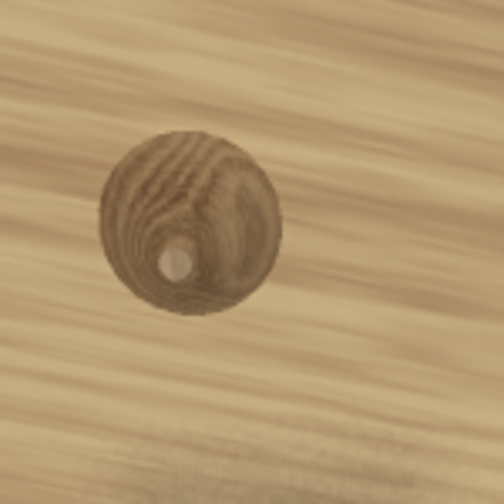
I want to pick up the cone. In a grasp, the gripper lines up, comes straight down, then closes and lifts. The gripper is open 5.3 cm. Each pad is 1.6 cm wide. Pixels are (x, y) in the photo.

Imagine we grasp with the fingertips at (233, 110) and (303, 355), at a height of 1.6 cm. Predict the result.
A finger catches its edge, and pushes it aside.
